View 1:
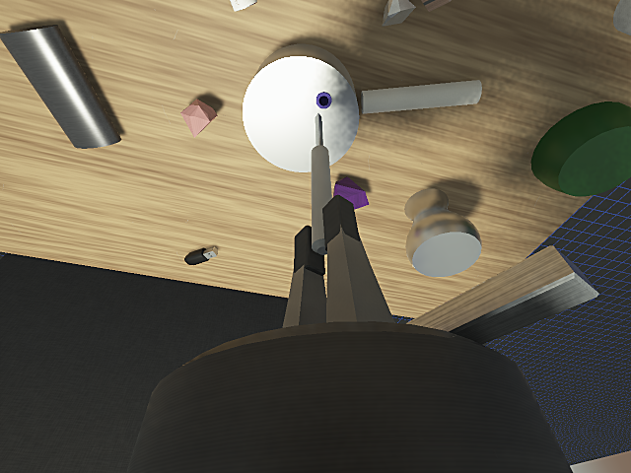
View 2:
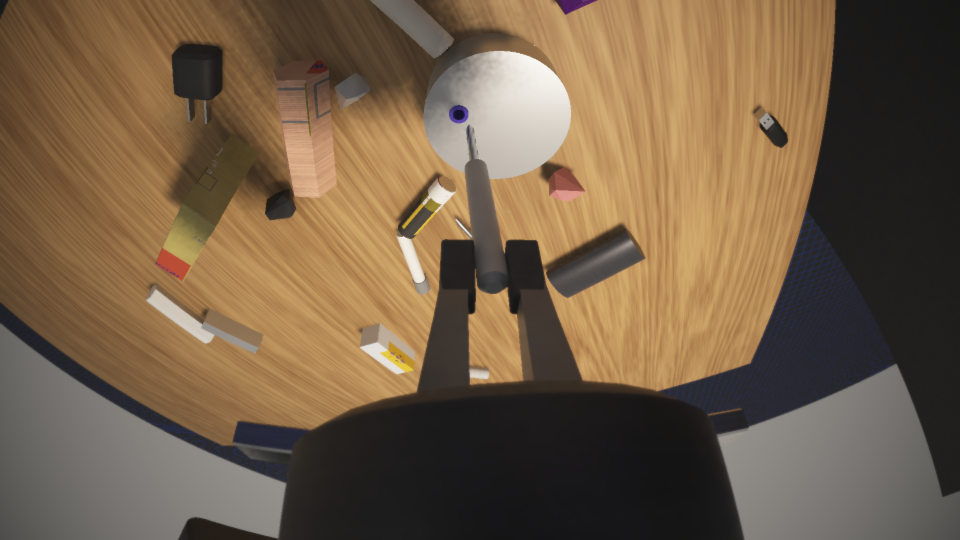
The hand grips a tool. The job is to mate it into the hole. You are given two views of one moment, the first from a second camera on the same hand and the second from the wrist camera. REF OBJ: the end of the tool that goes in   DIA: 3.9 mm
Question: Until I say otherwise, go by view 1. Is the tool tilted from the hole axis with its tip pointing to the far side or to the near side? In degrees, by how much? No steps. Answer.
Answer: Near side, 5°
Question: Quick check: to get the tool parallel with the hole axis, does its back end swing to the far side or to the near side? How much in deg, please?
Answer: Near side, 5°
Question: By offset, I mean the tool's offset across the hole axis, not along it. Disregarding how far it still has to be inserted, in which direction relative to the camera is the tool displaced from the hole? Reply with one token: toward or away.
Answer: away
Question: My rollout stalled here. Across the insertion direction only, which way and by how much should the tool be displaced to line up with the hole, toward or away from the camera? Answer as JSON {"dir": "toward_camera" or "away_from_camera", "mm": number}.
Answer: {"dir": "toward_camera", "mm": 3.7}
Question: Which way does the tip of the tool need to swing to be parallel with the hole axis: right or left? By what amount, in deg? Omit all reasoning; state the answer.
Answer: Right, 2°
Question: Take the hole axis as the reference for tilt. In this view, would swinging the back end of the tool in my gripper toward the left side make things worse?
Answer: No
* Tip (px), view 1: (318, 113)
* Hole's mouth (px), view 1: (323, 101)
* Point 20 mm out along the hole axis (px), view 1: (323, 114)
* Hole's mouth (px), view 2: (458, 115)
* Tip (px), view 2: (468, 125)
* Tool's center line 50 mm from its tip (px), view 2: (477, 180)
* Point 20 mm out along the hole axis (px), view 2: (458, 135)
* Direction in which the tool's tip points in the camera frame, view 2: [-0.09, -0.70, 0.71]
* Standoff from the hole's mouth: 9.6 mm
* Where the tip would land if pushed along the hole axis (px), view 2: (468, 115)
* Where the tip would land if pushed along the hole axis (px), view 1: (318, 107)
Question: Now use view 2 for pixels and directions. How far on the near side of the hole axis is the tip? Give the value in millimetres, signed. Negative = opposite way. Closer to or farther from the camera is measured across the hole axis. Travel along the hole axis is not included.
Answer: -0.3
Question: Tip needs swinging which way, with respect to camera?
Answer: Toward the camera.
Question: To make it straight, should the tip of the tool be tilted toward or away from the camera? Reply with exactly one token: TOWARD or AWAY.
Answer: TOWARD
